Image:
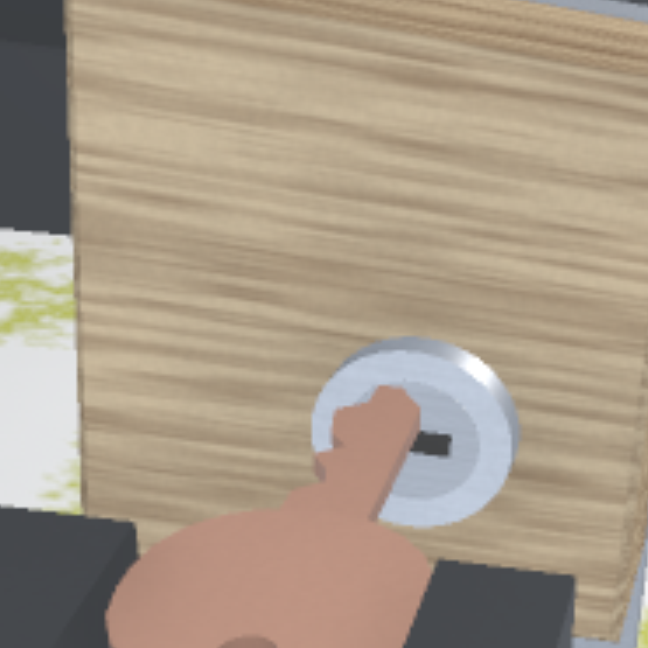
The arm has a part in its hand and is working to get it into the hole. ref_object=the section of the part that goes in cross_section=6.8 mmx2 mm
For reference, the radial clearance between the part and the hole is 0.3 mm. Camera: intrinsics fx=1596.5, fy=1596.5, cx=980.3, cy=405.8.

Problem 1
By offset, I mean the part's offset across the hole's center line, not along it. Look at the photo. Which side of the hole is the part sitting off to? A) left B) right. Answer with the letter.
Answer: B

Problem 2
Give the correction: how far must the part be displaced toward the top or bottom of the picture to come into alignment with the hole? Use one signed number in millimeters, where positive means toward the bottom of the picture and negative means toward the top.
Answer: +8.8 mm

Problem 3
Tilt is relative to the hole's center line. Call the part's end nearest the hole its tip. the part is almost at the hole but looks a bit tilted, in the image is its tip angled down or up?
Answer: its tip is angled up.
